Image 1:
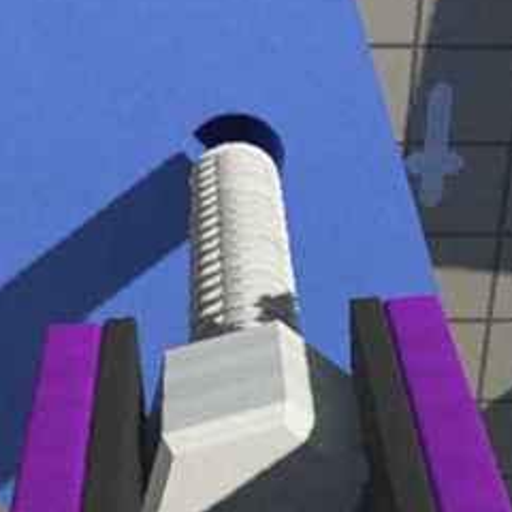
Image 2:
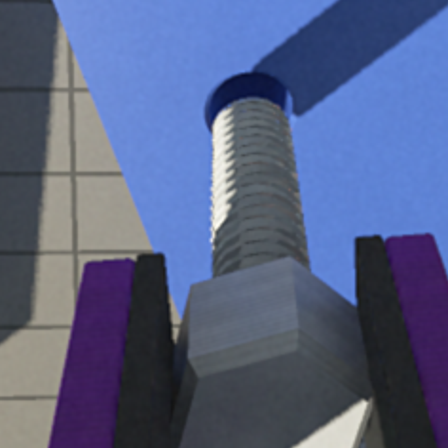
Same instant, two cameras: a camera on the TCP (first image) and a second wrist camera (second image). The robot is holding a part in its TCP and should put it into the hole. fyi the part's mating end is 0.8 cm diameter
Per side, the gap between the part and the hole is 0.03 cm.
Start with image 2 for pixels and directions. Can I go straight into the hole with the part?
Yes. It's lined up and straight, so slide it straight in.
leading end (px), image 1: (234, 180)
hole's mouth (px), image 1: (232, 158)
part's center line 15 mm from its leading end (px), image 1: (242, 307)
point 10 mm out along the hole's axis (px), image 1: (237, 232)
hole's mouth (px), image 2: (250, 111)
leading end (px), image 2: (251, 131)
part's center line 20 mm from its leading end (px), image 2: (262, 294)
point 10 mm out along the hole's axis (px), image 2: (255, 177)
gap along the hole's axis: 3.2 mm
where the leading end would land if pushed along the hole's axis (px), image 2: (250, 111)
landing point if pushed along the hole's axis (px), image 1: (232, 158)
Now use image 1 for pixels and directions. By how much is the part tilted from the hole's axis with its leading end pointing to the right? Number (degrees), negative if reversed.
0
